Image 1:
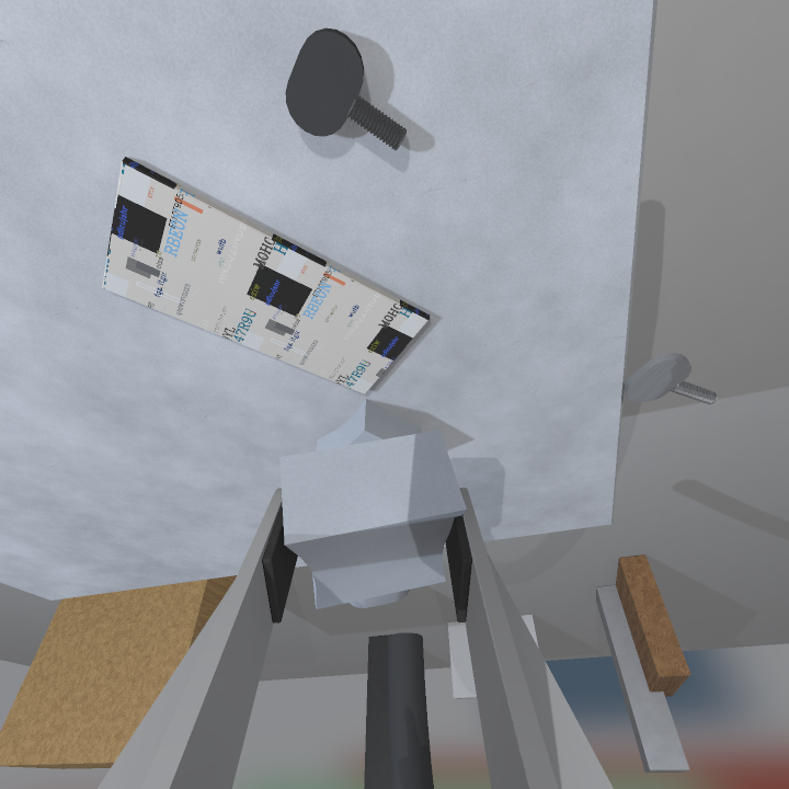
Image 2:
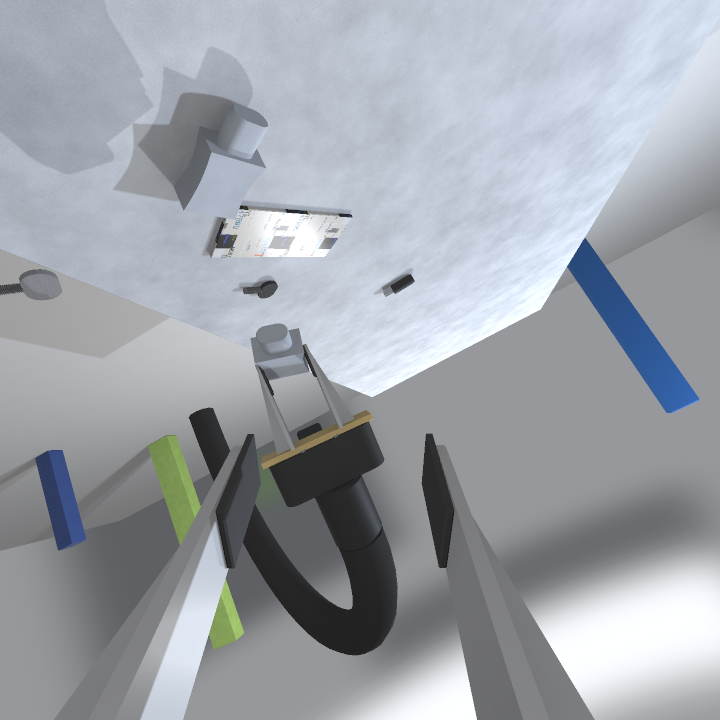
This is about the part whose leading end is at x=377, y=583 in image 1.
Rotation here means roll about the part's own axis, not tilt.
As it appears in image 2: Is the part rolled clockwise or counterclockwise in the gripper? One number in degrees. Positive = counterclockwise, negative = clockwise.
-11.6

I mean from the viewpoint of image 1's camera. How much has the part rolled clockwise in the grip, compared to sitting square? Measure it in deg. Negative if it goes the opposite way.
-11.6

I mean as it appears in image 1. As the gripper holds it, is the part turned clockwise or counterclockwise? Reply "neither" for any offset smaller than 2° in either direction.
counterclockwise

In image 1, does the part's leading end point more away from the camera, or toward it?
away

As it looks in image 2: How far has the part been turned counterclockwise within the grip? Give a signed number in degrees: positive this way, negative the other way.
-11.6
